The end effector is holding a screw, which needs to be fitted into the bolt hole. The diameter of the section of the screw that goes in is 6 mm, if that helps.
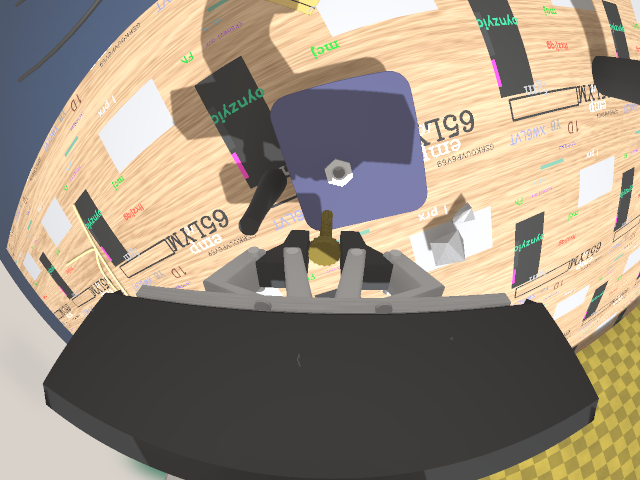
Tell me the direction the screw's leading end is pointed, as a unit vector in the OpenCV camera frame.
[0.08, -0.64, 0.77]
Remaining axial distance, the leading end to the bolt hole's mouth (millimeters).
30 mm
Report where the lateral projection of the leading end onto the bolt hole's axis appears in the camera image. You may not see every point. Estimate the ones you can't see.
(341, 189)
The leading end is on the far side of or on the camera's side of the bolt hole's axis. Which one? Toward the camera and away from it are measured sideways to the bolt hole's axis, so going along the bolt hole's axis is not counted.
far side
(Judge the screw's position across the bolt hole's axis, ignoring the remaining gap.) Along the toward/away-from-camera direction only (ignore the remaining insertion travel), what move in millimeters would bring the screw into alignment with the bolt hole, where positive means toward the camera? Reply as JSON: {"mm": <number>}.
{"mm": 13}
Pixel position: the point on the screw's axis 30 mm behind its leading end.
(324, 251)
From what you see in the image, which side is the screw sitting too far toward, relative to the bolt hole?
The left
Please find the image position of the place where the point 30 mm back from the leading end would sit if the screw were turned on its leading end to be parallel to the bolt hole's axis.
(327, 244)
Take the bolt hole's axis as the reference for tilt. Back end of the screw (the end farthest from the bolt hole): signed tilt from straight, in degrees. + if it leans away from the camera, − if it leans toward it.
7°
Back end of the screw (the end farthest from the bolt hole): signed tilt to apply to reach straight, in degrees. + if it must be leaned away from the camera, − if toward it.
-7°
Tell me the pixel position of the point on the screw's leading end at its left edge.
(321, 214)
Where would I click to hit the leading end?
(327, 214)
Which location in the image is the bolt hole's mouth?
(339, 173)
